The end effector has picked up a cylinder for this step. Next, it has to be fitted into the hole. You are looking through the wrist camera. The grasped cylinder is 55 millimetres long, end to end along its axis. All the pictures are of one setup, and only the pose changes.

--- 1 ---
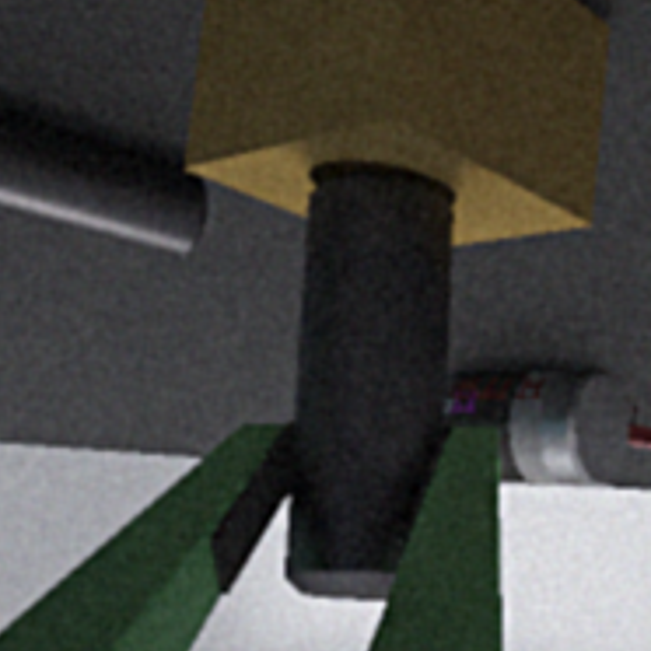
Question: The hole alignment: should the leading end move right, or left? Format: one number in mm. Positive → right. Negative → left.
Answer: 0.0

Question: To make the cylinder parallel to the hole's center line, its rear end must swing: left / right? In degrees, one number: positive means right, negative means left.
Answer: -3

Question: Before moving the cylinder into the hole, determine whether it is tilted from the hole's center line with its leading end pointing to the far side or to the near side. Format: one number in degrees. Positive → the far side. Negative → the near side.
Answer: +7

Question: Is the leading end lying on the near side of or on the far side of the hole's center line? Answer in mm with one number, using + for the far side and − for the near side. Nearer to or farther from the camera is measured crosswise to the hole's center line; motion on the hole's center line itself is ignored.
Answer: -0.1

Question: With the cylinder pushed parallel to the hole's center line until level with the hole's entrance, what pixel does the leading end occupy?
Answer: (383, 188)

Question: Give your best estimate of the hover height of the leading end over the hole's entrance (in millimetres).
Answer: 1.2 mm

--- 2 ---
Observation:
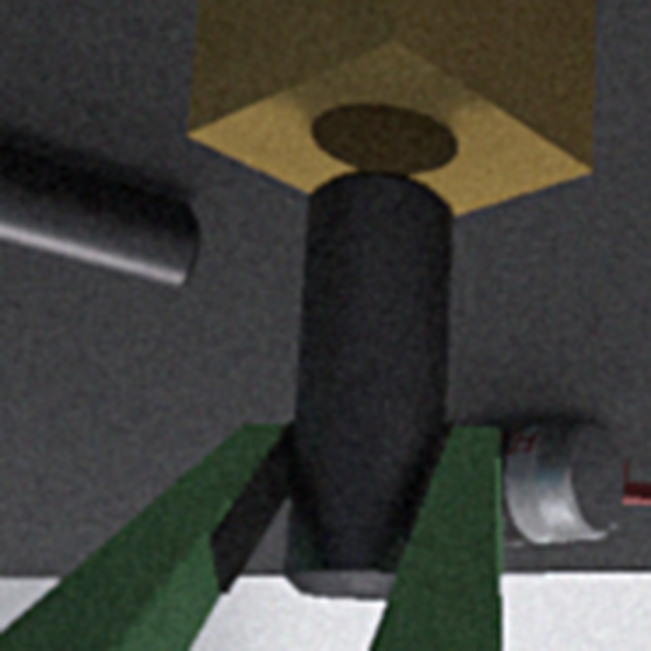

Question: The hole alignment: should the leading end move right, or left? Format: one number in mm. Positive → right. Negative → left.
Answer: 0.0

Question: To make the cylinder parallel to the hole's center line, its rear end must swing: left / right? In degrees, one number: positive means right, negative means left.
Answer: 0

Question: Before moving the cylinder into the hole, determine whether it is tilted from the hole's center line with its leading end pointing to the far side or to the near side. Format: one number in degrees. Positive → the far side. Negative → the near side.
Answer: 0

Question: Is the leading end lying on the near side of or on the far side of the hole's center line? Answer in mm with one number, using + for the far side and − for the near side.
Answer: 0.0

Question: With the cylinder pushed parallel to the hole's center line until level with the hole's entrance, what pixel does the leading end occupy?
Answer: (385, 141)

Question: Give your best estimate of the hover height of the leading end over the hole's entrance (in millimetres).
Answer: 8.2 mm

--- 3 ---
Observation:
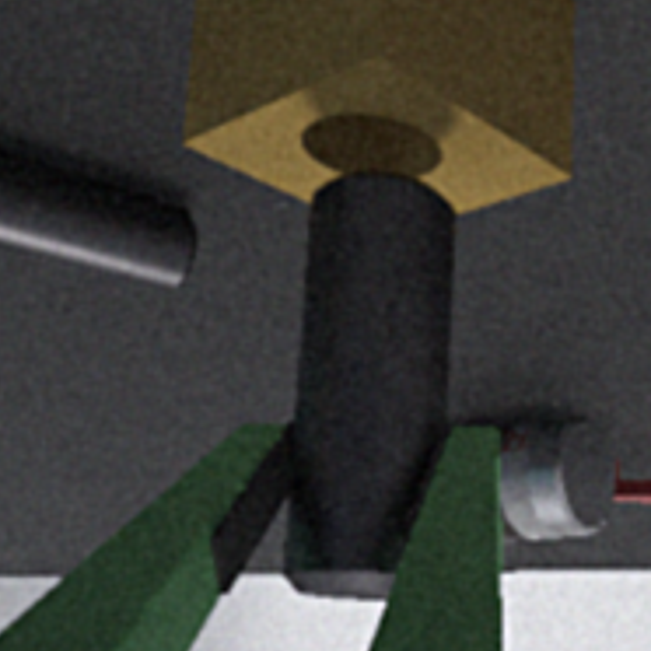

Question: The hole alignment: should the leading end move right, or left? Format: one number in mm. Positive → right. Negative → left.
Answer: -2.1

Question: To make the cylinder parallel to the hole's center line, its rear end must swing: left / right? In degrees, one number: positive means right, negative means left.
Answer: +1

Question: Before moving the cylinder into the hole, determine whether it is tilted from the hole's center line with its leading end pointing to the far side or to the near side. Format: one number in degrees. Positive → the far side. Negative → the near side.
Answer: 0

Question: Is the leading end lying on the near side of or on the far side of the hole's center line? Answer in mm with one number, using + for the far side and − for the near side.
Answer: -7.7

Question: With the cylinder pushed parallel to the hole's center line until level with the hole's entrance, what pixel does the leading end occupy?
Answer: (389, 125)

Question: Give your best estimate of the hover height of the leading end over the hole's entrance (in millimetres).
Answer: 10.6 mm

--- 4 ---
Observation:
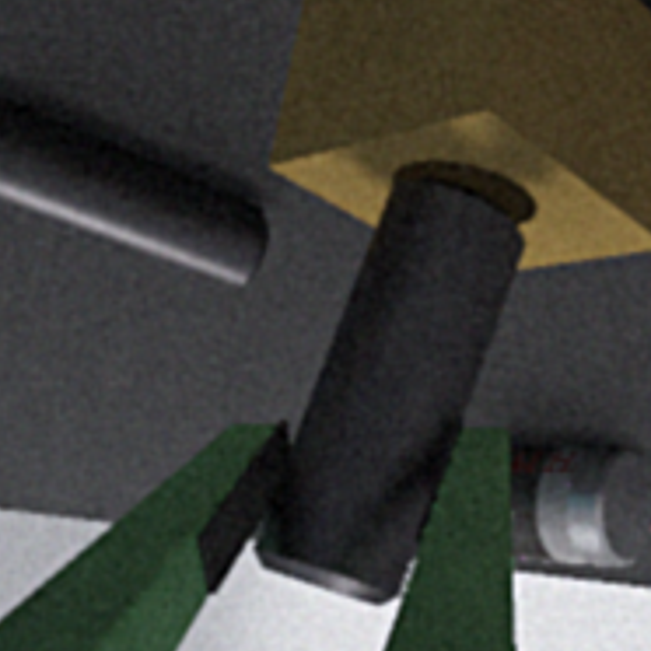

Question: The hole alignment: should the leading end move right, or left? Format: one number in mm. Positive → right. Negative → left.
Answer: 0.0

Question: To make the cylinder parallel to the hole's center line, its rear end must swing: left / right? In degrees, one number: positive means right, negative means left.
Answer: +10

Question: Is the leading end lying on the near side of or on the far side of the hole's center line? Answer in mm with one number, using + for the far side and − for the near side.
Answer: +0.1

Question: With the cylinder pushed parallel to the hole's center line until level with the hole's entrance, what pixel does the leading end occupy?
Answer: (464, 196)

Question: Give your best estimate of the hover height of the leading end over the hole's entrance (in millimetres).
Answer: 1.7 mm

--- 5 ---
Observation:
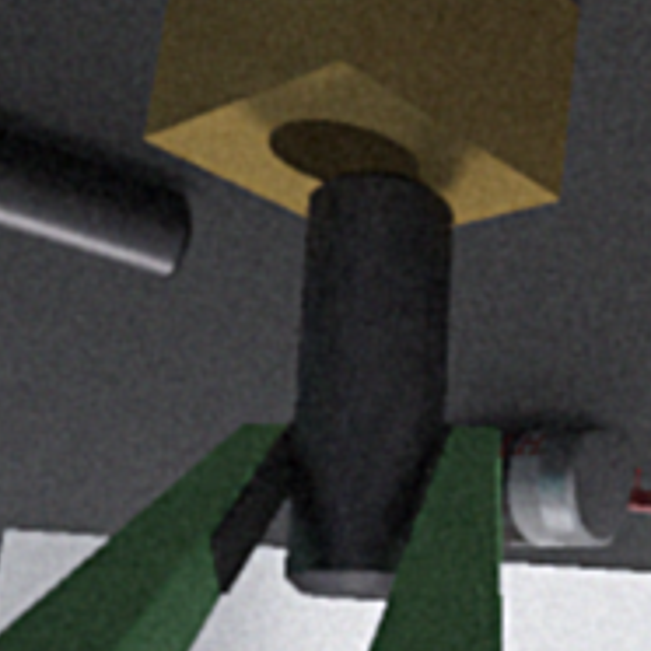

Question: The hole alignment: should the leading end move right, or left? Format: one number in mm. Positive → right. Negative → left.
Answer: -5.6

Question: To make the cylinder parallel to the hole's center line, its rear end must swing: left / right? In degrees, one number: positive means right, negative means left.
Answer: -4

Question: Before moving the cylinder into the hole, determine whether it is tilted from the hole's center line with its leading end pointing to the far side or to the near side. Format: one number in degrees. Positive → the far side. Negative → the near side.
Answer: +2

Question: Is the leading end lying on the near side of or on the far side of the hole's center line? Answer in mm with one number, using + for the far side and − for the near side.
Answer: +2.1

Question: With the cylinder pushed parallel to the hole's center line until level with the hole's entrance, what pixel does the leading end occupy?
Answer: (385, 172)

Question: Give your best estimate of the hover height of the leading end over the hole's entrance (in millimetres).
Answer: 3.5 mm
